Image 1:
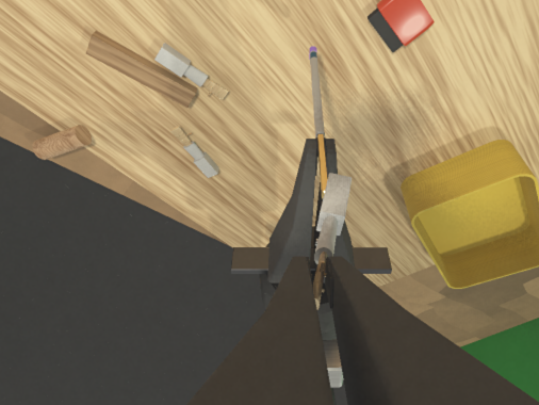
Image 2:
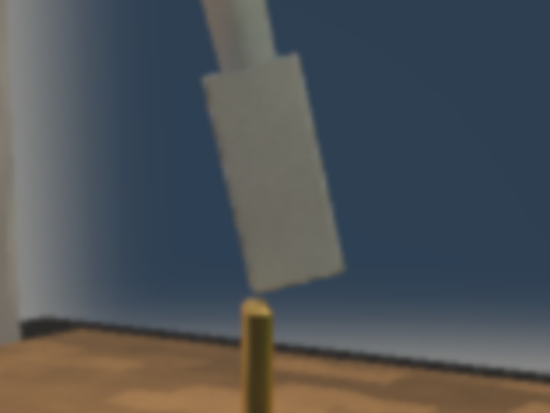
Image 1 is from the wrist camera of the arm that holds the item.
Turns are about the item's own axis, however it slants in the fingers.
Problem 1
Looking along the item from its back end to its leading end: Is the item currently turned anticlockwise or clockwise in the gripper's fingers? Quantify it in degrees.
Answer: clockwise, 4°
